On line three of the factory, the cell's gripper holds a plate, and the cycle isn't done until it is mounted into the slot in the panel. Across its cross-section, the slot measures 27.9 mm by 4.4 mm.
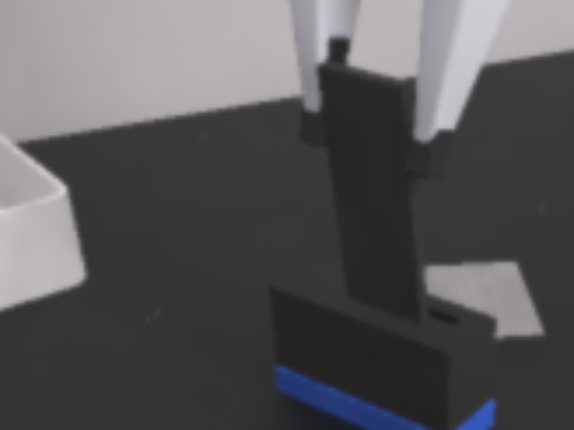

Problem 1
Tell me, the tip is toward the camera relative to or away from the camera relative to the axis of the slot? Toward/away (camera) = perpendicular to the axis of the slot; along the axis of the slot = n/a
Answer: toward
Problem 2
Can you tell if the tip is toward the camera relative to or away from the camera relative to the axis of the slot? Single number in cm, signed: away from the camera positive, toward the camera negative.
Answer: -1.54
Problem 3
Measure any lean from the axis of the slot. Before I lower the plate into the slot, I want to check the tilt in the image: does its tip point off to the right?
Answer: Yes
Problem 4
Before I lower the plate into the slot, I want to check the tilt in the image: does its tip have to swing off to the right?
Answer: No
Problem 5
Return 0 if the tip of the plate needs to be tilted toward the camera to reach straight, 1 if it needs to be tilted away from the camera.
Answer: 0
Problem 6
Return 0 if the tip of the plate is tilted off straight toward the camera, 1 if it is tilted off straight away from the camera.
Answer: 1
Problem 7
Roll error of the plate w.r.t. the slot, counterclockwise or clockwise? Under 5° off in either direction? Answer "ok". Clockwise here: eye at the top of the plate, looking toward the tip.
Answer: ok
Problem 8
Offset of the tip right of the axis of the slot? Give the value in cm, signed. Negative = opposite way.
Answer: -1.01
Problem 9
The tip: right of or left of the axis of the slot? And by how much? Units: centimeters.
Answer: left, 1.01 cm
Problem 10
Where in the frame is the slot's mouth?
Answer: (420, 308)
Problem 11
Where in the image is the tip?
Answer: (387, 308)
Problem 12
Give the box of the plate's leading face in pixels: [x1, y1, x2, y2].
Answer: [347, 291, 428, 325]
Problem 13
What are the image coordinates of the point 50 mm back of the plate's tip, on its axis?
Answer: (371, 154)
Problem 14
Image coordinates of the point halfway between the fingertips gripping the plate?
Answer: (370, 158)
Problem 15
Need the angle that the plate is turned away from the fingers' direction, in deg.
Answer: 22.4°
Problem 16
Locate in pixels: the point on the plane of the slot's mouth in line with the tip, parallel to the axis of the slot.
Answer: (388, 334)
